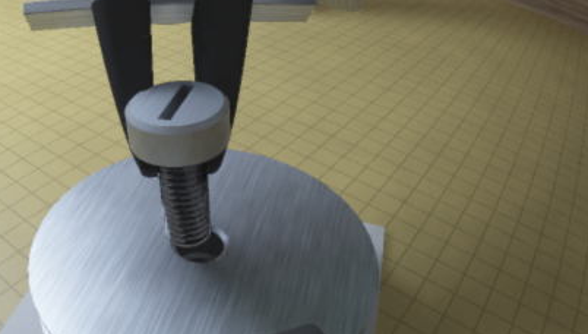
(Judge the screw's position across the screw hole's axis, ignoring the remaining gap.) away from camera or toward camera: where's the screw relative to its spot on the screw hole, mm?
away from camera, 2.3 mm

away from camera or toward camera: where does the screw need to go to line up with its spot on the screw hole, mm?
toward camera, 2.3 mm

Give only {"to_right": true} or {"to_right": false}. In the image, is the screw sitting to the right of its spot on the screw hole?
{"to_right": false}

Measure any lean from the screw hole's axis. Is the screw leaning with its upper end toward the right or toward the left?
Its upper end is leaning toward the left.

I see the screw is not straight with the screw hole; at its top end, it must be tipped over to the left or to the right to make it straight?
It must be tipped to the right.

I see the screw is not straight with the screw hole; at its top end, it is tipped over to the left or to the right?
It is tipped to the left.
